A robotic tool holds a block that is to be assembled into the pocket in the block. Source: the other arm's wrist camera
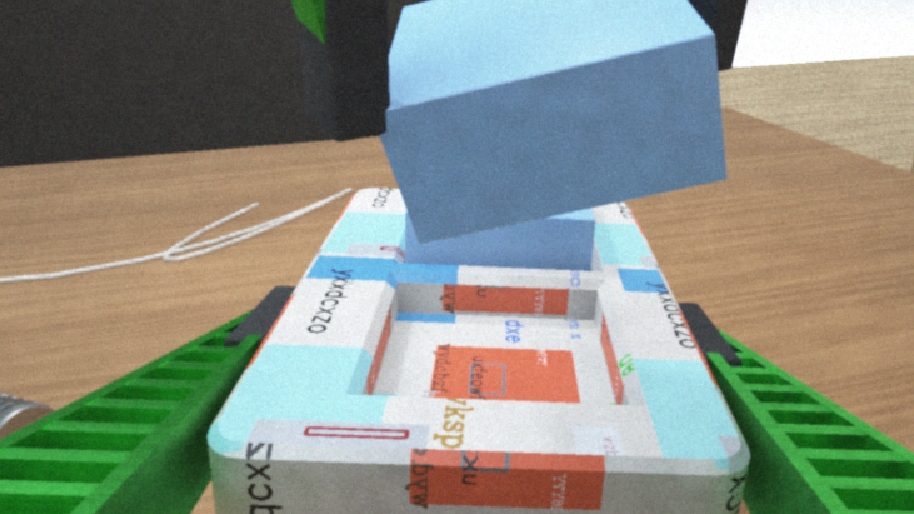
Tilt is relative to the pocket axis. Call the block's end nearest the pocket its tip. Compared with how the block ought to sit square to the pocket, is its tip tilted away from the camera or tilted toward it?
Away from the camera
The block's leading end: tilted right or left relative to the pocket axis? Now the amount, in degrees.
right, 15°
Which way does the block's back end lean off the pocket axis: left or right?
left
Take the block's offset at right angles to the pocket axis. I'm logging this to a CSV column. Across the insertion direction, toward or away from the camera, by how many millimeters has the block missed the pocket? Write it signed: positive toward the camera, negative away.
9
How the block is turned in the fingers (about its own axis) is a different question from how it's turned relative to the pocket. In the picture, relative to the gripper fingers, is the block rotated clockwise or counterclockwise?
It's rotated clockwise.
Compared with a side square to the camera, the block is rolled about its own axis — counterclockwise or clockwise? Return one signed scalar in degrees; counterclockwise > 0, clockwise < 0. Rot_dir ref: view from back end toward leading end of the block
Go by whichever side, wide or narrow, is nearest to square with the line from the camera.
-1
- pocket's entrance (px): (497, 327)
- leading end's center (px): (557, 141)
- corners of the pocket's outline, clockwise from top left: (397, 273), (598, 282), (631, 398), (360, 388)
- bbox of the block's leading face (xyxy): [419, 61, 727, 245]
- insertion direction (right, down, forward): [-0.05, 0.94, 0.33]
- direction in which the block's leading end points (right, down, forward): [0.23, 0.82, 0.53]
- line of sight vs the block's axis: 62°
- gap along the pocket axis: 40 mm
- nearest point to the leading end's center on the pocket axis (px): (507, 126)
